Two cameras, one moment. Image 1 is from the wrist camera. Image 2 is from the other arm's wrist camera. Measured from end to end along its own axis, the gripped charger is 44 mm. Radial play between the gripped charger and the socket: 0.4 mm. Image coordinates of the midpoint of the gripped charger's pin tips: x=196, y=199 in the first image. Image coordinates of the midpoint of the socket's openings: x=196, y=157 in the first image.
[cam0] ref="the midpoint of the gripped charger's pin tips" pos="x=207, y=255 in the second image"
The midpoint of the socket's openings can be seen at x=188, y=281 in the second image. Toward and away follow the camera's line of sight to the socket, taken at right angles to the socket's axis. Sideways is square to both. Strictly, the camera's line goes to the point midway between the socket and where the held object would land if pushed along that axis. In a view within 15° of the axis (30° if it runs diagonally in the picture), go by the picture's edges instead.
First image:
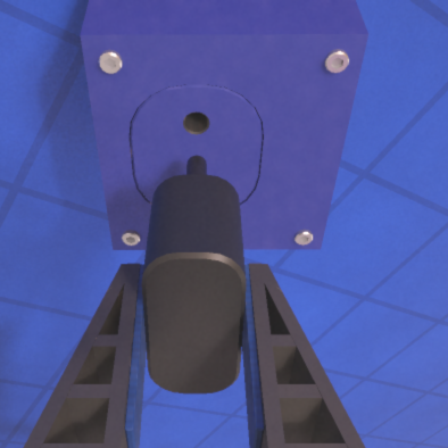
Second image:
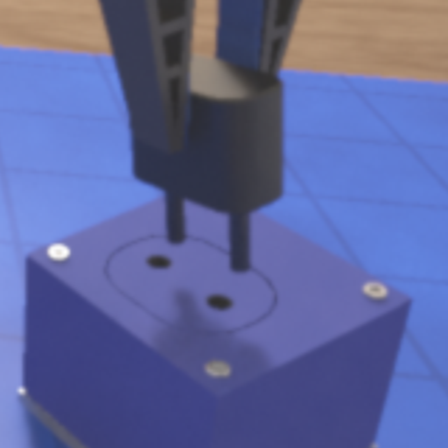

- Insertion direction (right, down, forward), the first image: [0.00, -0.75, 0.66]
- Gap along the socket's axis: 10 mm
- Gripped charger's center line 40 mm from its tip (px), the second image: x=202, y=89

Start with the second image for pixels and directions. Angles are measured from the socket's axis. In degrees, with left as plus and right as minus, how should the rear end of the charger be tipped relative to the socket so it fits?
-7.8°

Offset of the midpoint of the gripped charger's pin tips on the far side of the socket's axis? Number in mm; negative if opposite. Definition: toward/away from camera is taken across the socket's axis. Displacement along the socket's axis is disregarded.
-3
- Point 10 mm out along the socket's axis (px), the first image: x=196, y=184

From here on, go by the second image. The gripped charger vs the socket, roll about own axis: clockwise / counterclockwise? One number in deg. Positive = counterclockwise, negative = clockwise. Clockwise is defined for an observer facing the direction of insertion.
-0.2
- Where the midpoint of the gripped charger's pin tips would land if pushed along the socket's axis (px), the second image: x=202, y=290

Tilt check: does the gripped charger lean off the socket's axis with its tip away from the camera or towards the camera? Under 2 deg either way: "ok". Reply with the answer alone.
Towards

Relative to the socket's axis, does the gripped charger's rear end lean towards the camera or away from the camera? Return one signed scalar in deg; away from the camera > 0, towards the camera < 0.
5.8
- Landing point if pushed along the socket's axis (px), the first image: x=196, y=171
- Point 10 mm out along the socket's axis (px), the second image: x=192, y=246
